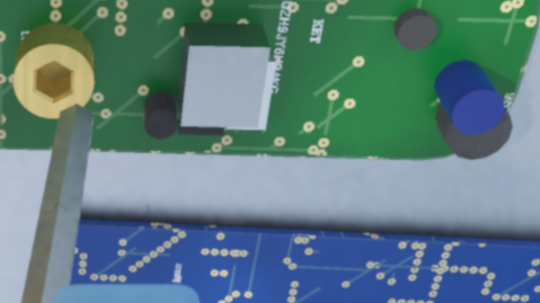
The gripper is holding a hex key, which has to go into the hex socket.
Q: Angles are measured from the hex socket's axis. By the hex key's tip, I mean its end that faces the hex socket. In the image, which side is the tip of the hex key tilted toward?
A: Right

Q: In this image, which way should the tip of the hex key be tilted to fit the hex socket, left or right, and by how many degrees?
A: Left, 4.2 degrees

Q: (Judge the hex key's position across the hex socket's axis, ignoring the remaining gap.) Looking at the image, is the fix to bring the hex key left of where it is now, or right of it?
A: The fix is to bring it left.

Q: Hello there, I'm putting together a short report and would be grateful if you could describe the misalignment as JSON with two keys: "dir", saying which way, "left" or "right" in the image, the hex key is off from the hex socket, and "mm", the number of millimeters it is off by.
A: {"dir": "right", "mm": 2.7}
